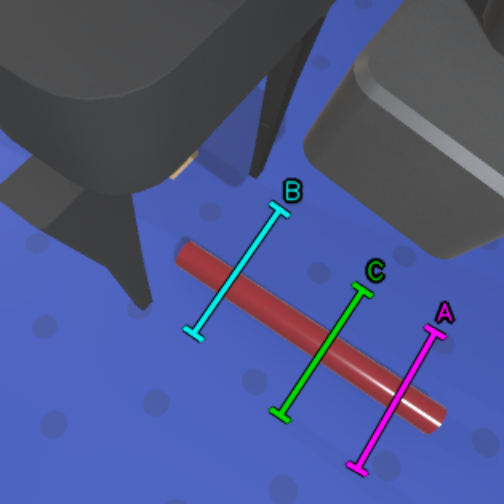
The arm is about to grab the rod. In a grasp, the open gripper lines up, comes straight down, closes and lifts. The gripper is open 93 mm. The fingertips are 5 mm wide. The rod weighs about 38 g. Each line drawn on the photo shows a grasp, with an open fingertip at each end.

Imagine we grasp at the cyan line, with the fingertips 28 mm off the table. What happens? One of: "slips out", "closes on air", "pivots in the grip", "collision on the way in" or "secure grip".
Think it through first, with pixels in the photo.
Open fingertips: [193, 333] and [279, 209]
Way in: clear.
Between the pads: nothing. They close 10 mm short of it.
Answer: closes on air
